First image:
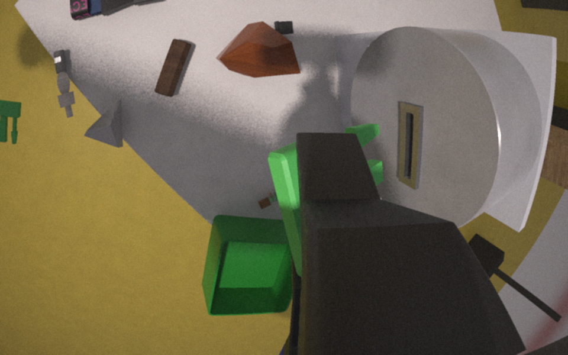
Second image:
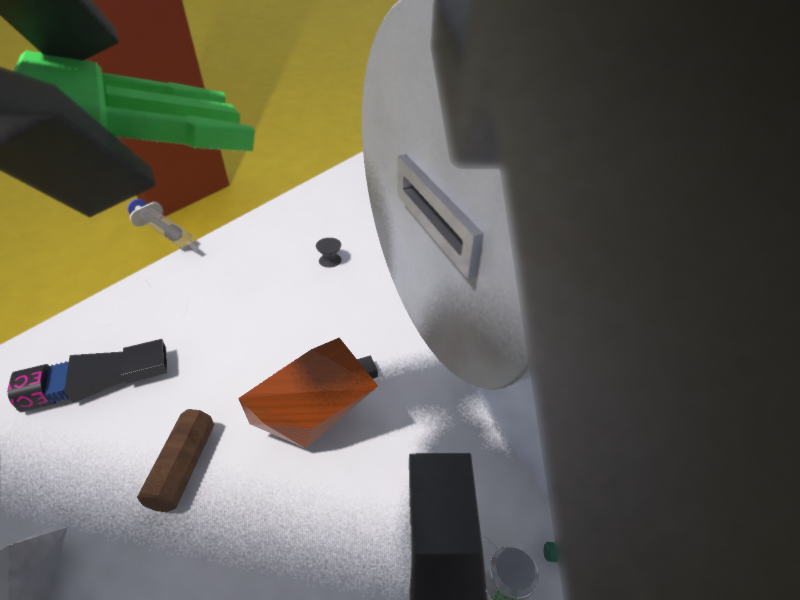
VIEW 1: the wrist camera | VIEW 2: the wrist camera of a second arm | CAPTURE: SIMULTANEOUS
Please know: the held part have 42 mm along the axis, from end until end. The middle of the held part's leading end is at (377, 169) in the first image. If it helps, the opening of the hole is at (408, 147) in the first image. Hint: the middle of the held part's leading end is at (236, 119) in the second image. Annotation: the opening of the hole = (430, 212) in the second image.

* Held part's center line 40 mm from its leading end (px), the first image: (295, 222)
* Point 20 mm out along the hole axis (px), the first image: (381, 155)
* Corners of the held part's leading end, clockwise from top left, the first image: (367, 123), (378, 123), (386, 211), (376, 208)
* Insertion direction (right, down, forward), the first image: [0.92, -0.27, 0.27]
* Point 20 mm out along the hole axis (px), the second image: (367, 228)
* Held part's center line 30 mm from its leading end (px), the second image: (87, 98)
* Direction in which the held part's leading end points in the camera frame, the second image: [0.85, -0.05, 0.52]
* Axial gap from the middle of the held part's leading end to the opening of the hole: 47.8 mm
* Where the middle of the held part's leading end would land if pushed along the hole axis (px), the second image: (416, 90)
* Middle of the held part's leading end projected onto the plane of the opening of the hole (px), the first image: (455, 142)
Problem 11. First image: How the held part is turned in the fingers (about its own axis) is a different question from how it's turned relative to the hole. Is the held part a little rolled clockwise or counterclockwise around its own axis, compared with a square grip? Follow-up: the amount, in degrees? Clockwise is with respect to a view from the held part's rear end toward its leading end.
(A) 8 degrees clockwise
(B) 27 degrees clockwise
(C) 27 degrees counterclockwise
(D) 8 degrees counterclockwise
C
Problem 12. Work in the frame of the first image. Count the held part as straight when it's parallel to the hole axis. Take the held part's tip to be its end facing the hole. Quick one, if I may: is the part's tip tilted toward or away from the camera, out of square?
Away
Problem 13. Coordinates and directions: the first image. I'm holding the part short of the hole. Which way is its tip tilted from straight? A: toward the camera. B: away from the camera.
B
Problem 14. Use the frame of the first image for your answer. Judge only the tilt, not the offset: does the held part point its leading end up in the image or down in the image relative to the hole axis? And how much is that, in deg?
Up, 10 degrees
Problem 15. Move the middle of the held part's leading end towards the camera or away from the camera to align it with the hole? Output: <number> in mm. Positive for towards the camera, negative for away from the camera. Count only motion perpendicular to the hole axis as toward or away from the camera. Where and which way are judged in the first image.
-33.3
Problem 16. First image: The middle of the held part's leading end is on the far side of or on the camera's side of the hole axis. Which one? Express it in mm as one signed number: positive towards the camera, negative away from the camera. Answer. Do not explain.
+33.3
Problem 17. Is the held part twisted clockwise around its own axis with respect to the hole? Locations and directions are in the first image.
No
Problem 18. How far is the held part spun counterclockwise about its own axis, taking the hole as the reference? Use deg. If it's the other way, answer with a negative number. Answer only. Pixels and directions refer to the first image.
+6
